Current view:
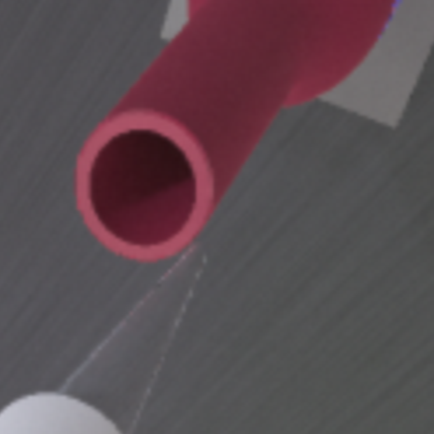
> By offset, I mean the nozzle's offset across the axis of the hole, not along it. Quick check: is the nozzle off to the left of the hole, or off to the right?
It's off to the right.

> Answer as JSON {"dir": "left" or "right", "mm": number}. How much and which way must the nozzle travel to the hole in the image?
{"dir": "left", "mm": 9.4}

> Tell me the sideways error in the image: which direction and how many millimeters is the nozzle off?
Right, 9.4 mm

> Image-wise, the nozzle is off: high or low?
Low
